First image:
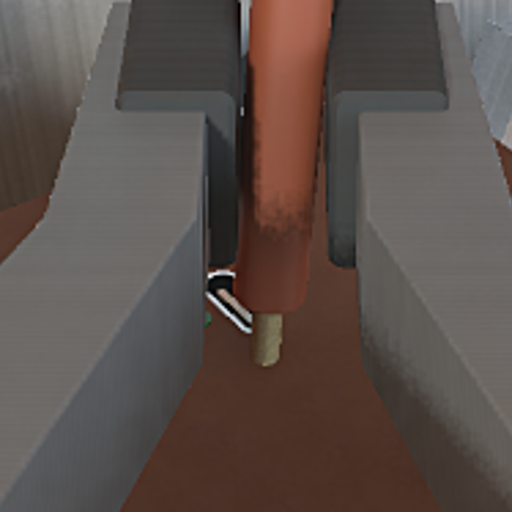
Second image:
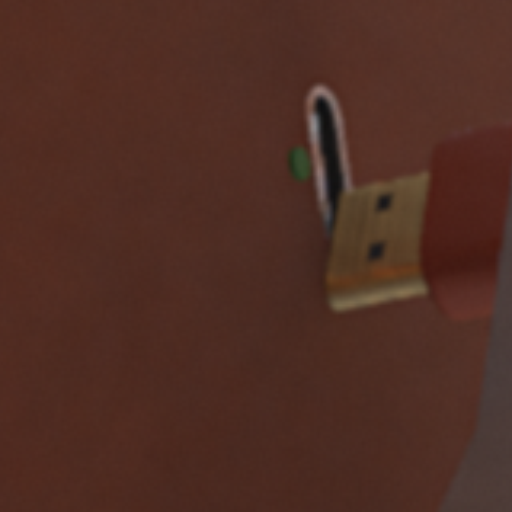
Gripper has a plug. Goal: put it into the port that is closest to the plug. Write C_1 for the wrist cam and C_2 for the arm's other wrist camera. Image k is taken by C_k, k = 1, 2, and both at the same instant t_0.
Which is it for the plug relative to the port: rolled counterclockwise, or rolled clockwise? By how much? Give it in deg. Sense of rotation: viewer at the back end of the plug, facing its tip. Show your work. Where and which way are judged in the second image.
Across its tip, its midline runs from [328, 305] to [348, 196]
Matched to the port, that would run from [347, 318] to [329, 182]
So it's rolled about 37° clockwise
Answer: Clockwise, 37°
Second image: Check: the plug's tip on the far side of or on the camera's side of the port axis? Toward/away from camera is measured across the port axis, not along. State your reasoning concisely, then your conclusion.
The second image: tip at [338, 249], port at [330, 165]
The first image: tip at [264, 336], port at [240, 302]
Let g be the gap along the axis, d the offset away from the second image's camera, and s the offset downward in the second image
s ≈ 5.1 mm
In the second image it looks -0.5 mm out along the axis: 0.89 g + 0.45 d - 0.01 s = -0.5
In the first image it looks 2.2 mm across the axis (right is positive): 0.75 d + 0.67 s = 2.2
Solving: g = 0.3 mm, d = -1.6 mm
Answer: Camera's side
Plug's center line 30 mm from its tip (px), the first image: [286, 47]
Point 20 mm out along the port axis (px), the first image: [242, 121]
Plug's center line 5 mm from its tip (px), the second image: [414, 233]
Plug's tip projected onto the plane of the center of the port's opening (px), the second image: [335, 250]
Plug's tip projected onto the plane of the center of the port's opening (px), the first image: [264, 338]
